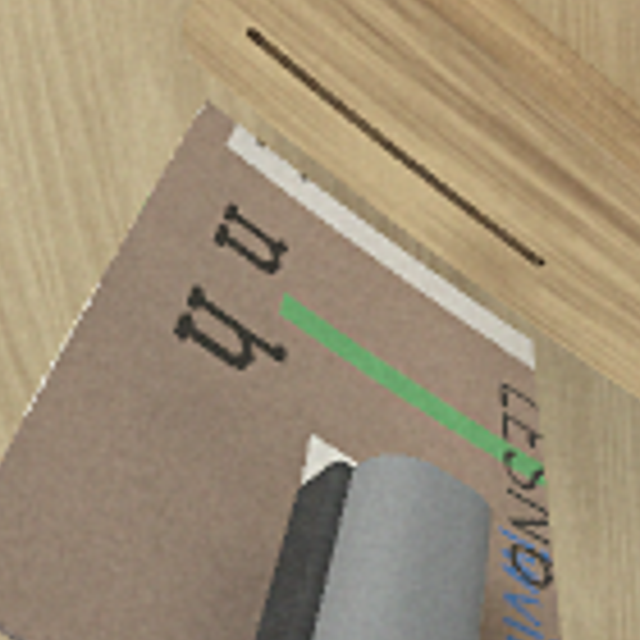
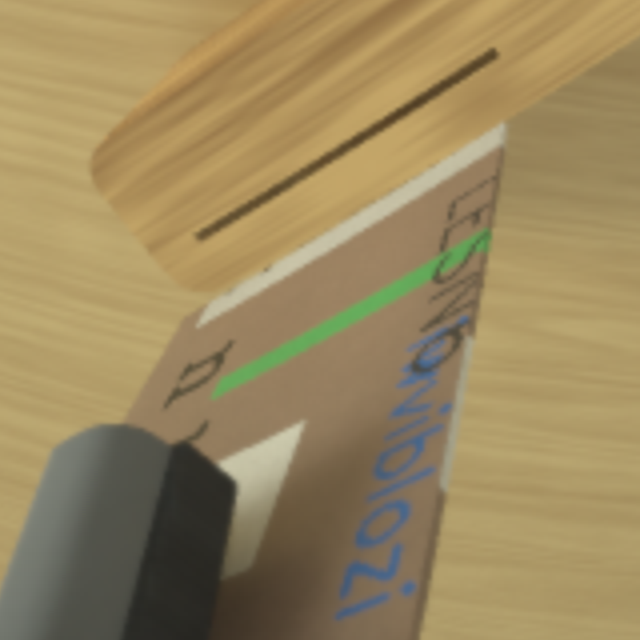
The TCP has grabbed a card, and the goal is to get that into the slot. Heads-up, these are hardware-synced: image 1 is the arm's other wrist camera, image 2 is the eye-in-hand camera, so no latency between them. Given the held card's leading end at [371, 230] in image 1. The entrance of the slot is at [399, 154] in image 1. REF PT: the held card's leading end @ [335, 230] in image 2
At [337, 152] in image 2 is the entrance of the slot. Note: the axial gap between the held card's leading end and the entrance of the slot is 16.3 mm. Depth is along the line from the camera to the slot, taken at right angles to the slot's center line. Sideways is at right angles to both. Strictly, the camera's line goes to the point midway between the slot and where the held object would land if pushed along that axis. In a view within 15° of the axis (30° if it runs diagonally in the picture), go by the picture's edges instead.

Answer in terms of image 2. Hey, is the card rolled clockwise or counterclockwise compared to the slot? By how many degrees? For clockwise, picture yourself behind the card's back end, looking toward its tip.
1° counterclockwise

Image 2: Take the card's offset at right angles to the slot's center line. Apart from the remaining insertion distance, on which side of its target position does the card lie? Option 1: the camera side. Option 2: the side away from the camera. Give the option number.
2

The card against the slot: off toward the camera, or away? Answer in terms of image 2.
away

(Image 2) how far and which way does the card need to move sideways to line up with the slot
4.1 mm left
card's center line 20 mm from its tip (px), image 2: [300, 313]
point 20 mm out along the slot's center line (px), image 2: [305, 219]
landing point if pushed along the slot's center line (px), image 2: [358, 176]
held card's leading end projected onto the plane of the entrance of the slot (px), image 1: [380, 177]

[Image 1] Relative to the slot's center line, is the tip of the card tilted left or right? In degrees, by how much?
0°
